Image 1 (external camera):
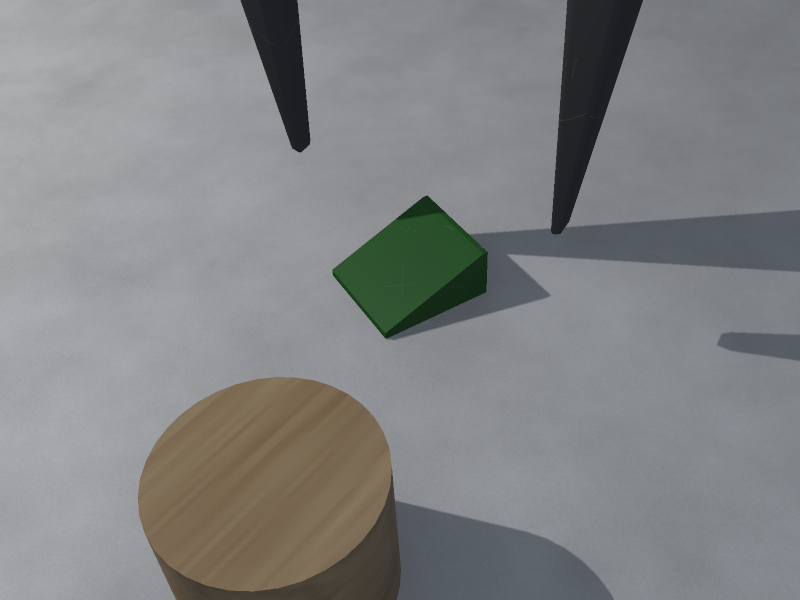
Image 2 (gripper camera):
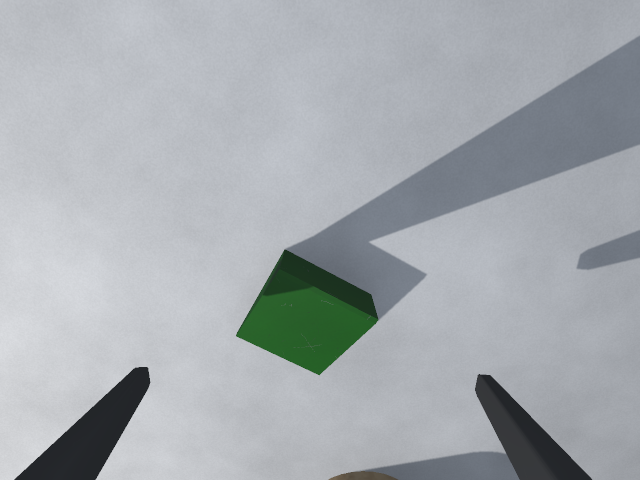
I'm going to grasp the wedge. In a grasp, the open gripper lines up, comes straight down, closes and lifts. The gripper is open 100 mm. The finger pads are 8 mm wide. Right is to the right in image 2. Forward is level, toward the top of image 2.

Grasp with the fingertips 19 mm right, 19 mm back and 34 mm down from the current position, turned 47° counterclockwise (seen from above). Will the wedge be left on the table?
Yes
